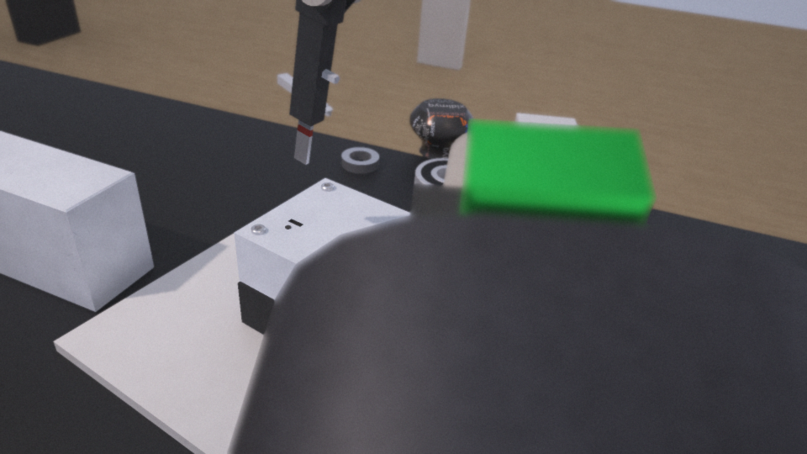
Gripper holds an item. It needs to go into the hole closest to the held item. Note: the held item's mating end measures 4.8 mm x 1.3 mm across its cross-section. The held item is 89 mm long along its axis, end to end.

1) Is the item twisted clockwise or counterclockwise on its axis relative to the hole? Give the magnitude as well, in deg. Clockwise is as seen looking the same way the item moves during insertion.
Unclear from this view: somewhere between 18° clockwise and 12° counterclockwise. I'd look again from closer, or from another side.

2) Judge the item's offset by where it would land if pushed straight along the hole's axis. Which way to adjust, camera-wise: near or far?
Far.

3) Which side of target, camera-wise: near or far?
Near.

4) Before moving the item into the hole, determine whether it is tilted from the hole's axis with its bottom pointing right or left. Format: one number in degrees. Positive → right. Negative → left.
-7

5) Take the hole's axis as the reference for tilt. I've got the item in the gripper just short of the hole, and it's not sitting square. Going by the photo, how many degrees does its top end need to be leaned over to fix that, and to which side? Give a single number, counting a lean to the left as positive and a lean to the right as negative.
7°

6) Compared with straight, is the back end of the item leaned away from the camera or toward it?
Toward the camera

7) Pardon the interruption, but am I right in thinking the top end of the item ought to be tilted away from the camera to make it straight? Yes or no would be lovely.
Yes
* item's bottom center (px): (301, 160)
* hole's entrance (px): (295, 222)
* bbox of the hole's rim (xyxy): [287, 218, 303, 226]
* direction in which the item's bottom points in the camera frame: [-0.21, 0.76, 0.61]
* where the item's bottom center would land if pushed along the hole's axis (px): (303, 226)
